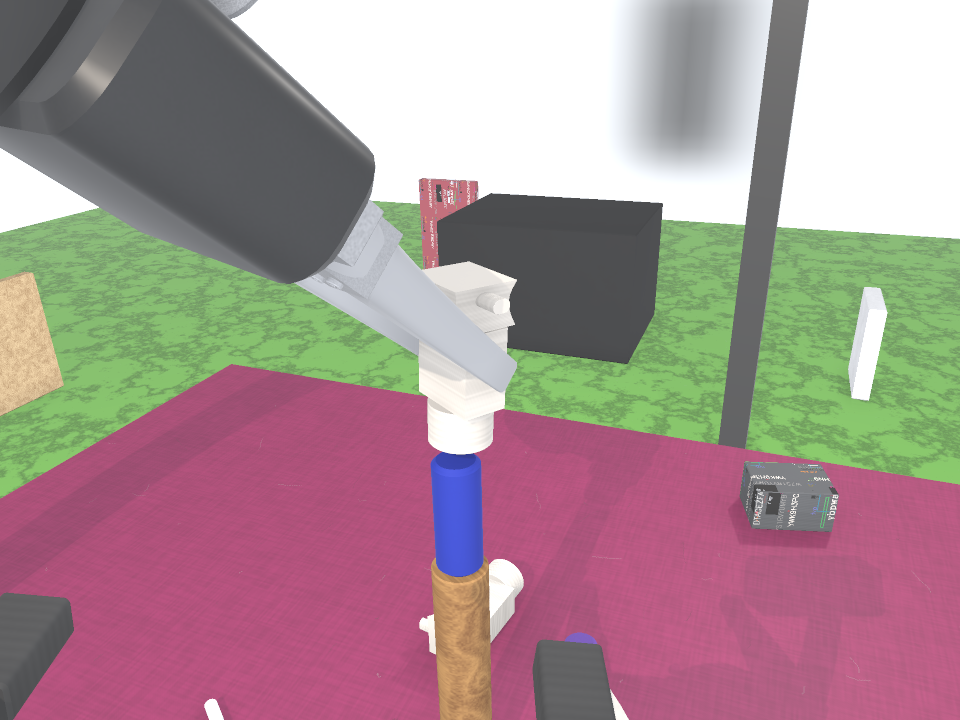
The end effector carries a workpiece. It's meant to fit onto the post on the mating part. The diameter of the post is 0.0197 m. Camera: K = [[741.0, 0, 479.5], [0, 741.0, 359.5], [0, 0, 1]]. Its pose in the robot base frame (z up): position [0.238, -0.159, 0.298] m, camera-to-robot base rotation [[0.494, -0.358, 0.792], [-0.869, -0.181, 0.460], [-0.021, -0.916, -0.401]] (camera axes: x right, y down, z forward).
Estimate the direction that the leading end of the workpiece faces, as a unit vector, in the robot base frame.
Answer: [-0.03, 0.03, -1.00]
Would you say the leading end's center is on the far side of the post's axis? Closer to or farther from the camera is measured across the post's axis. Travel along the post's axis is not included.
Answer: yes
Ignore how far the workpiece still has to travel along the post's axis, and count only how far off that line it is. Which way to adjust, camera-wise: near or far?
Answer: Near.
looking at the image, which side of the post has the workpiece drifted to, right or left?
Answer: right
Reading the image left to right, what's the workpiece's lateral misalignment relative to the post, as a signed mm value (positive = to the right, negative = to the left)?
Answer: +2 mm
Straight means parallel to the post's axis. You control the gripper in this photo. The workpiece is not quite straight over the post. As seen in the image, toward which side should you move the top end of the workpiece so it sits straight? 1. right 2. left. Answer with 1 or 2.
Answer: 2
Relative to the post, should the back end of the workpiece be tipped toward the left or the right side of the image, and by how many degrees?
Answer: Toward the left side, 3 degrees
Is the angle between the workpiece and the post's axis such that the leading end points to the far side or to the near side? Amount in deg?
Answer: 1° to the near side
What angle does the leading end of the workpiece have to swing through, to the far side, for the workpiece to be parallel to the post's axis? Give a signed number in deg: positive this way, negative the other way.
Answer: +1
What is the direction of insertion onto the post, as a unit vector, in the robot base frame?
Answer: [0.00, 0.00, -1.00]
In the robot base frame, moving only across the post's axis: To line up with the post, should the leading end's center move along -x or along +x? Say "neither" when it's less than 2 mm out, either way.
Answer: -x
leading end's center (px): (460, 438)
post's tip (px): (455, 458)
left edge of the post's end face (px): (435, 459)
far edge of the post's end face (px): (455, 448)
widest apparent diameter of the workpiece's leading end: 65 px
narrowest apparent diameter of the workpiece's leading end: 32 px
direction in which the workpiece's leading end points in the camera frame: [-0.02, 0.92, 0.39]
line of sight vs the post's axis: 59°
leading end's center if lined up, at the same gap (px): (455, 443)
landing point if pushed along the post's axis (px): (460, 453)
